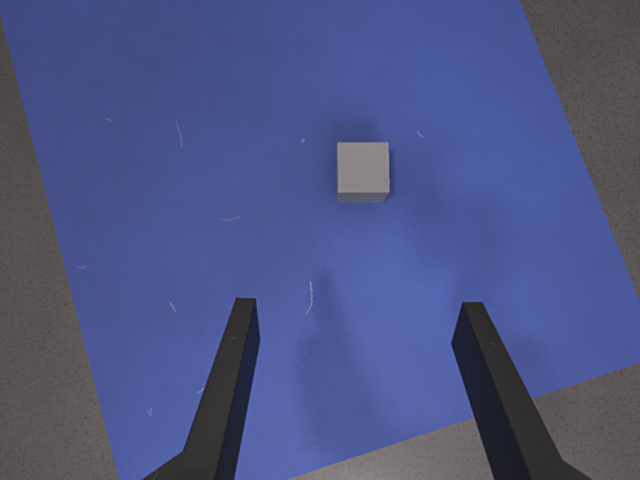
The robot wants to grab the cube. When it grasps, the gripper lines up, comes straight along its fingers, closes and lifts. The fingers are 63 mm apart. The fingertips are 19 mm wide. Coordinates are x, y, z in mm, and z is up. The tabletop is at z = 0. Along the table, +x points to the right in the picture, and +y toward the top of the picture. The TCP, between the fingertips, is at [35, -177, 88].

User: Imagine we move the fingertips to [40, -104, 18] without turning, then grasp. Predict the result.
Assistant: It's held firmly, and lifts cleanly.

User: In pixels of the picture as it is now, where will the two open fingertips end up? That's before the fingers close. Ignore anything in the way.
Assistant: [293, 162] and [417, 163]

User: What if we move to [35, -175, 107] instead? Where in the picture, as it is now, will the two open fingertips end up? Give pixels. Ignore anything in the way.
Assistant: [246, 321] and [478, 326]

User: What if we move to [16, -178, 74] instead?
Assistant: [213, 321] and [391, 324]

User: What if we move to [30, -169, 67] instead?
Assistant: [255, 294] and [424, 297]

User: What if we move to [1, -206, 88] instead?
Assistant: [150, 415] and [350, 419]

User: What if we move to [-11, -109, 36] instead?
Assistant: [182, 160] and [317, 162]

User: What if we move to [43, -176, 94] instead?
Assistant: [281, 321] and [489, 325]

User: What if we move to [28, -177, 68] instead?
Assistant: [249, 314] and [420, 317]

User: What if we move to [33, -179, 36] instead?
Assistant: [273, 314] and [415, 317]
